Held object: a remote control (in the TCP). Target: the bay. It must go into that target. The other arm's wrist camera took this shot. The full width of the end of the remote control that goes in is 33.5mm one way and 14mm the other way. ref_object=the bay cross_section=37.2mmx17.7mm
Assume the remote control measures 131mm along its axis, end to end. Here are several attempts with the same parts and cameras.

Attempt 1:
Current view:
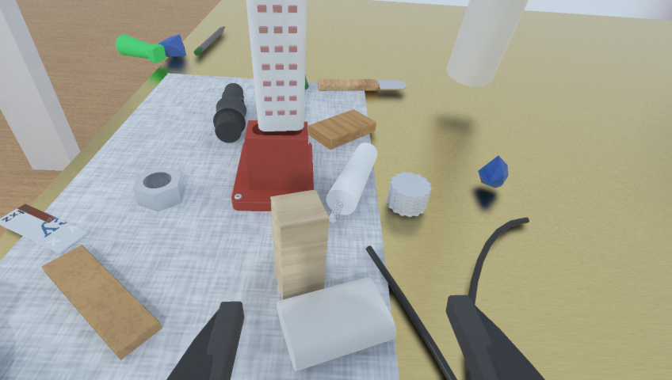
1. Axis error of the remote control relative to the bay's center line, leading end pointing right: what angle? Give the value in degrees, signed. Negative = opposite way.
0.5

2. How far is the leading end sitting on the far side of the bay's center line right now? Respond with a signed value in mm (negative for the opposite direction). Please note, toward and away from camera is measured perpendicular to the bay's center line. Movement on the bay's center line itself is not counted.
-1.2

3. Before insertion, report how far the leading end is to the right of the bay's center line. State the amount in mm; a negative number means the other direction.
3.1
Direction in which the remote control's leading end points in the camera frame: [-0.07, 0.63, 0.77]

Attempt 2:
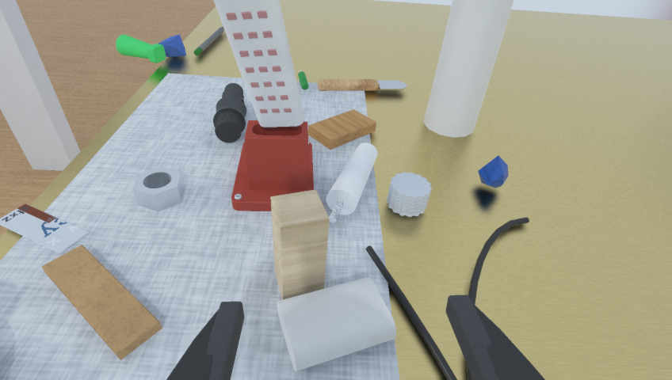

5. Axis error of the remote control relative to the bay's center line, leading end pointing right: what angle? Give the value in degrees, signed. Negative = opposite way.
10.4

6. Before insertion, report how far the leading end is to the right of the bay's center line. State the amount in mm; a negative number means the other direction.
3.4
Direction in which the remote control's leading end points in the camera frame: [0.08, 0.51, 0.86]

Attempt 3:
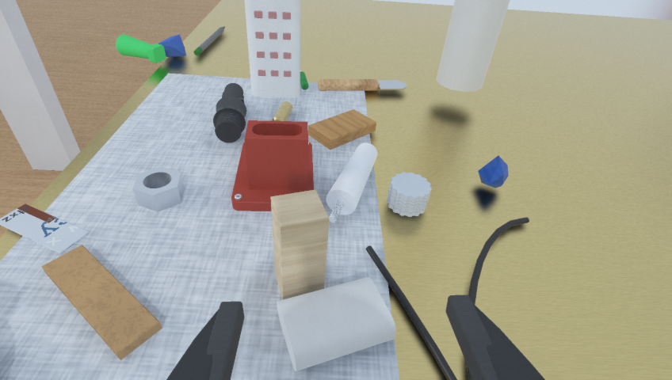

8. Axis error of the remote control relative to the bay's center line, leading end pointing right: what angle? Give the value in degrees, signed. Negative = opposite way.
0.0

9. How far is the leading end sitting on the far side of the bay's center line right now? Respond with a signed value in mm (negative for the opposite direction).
0.0

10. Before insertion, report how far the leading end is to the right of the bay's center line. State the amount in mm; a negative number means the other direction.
0.0
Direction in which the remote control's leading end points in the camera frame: [-0.06, 0.77, 0.64]

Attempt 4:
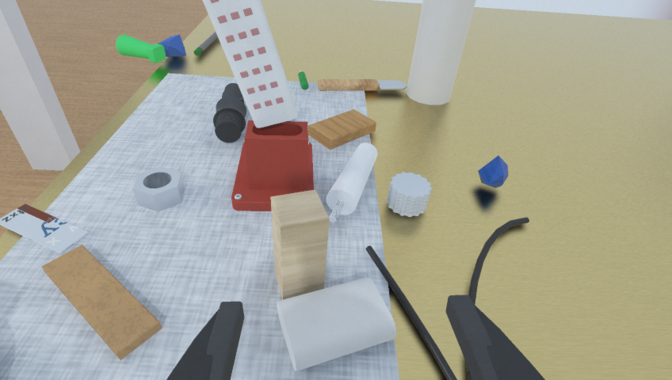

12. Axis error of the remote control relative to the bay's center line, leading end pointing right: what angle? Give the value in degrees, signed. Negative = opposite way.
17.1

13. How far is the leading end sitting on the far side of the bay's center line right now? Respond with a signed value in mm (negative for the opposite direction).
5.6

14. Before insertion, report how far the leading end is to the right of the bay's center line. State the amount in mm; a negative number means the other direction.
-0.2
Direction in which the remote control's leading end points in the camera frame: [0.24, 0.75, 0.61]

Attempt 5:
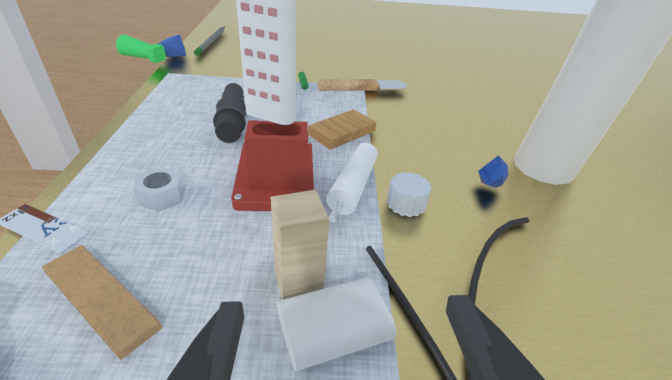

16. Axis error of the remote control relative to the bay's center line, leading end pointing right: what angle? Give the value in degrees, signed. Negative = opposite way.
0.0

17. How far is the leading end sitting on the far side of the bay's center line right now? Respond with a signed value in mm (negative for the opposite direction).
-29.2

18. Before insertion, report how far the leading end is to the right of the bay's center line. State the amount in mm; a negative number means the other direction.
-4.0
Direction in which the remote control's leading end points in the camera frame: [-0.06, 0.77, 0.63]

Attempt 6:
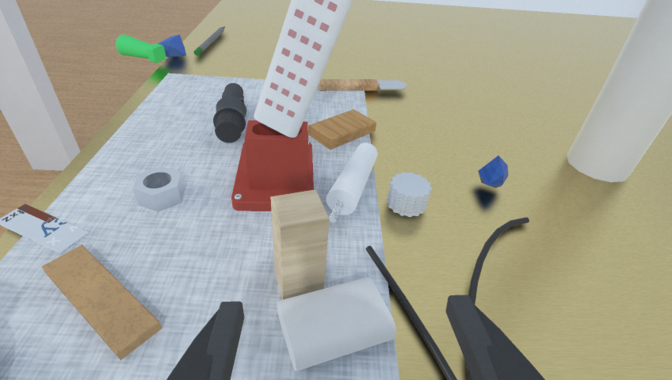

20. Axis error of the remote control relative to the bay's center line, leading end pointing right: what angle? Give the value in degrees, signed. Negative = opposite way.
-19.5

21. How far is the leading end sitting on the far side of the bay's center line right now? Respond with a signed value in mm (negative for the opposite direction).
-9.7

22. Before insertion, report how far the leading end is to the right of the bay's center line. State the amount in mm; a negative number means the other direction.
-0.8
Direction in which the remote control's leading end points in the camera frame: [-0.39, 0.73, 0.56]

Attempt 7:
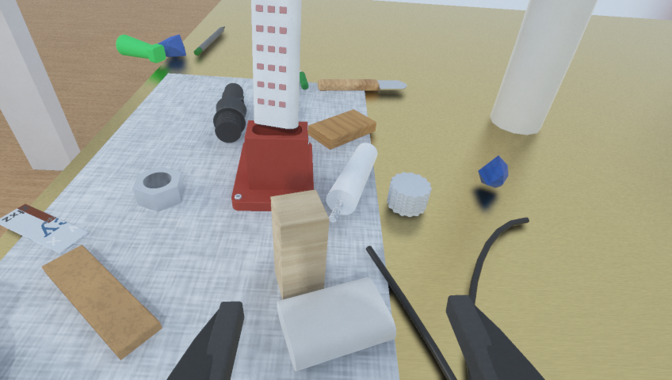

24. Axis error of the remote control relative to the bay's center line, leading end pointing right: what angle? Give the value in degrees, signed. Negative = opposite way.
-2.1

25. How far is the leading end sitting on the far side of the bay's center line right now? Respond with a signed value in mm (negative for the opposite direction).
0.5

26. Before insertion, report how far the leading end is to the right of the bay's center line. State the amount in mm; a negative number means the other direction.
-0.8
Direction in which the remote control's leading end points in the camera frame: [-0.07, 0.90, 0.44]

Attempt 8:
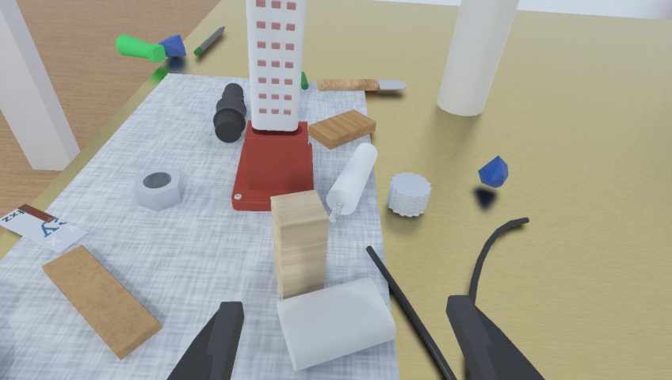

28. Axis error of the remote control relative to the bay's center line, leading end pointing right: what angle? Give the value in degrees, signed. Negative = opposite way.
-2.2

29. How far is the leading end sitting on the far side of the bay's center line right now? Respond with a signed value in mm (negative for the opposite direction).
-2.8

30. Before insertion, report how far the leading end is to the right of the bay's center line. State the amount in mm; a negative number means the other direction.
-1.5
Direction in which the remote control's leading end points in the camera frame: [-0.12, 0.65, 0.75]
